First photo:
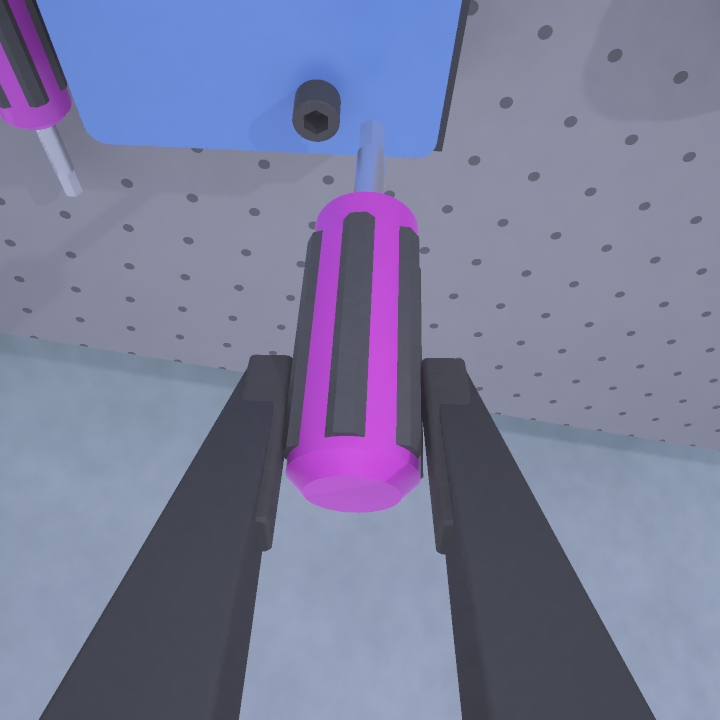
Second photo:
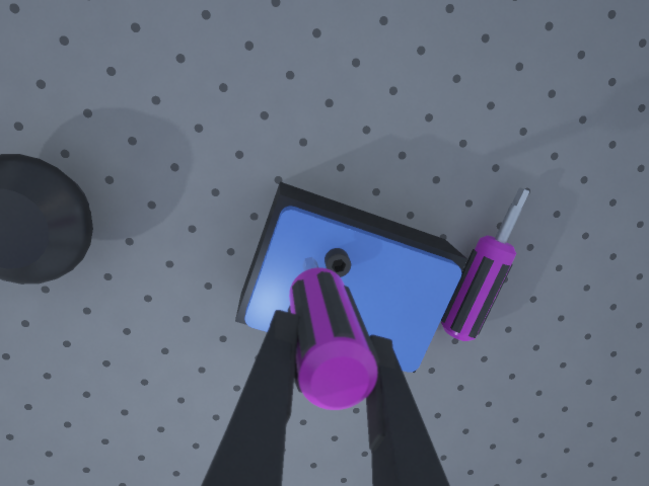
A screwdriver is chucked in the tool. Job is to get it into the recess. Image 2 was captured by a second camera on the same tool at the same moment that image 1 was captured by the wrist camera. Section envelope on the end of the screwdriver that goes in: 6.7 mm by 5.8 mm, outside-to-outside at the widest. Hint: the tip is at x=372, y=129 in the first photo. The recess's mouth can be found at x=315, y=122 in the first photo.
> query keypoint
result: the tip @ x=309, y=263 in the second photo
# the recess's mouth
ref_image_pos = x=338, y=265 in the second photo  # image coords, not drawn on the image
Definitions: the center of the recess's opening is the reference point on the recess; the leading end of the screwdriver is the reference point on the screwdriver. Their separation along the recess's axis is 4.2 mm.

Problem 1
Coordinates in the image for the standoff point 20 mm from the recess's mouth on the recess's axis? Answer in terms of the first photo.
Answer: x=311, y=175
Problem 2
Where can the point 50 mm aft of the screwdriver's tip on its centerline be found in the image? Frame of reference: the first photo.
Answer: x=363, y=287
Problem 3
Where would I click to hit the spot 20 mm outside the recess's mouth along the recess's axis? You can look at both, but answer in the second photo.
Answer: x=344, y=281
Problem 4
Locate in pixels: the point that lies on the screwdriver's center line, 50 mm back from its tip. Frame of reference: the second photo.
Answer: x=322, y=311
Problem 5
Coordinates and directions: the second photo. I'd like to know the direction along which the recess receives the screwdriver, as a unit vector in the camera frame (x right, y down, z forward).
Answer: [-0.10, -0.28, 0.95]
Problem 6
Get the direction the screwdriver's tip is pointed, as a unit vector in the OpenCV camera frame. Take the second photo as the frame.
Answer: [-0.13, -0.29, 0.95]
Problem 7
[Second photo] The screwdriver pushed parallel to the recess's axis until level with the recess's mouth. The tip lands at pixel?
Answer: x=309, y=260
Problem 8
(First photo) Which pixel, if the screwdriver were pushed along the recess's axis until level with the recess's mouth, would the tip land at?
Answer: x=372, y=119
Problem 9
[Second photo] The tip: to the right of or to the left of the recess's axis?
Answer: Left
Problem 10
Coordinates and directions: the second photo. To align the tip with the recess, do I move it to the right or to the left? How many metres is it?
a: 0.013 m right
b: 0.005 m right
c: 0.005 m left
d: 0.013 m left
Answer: a
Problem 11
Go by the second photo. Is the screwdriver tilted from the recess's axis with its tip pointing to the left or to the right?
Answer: Left
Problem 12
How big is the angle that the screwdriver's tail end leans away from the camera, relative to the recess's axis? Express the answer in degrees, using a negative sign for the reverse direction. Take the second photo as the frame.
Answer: 1
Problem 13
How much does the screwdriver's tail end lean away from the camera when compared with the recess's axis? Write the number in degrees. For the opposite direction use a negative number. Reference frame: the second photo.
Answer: 1
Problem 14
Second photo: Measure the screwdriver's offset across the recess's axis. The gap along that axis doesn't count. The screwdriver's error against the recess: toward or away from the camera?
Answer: Toward
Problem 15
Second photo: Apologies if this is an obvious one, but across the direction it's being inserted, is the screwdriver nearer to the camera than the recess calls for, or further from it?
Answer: nearer
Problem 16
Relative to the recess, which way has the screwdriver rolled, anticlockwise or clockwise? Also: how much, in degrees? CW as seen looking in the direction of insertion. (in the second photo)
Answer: Anticlockwise, 2 degrees
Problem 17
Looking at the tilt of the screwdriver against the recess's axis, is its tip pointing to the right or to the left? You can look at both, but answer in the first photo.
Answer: Right
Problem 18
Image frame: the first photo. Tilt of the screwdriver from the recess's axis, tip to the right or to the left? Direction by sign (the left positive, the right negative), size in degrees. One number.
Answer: -2
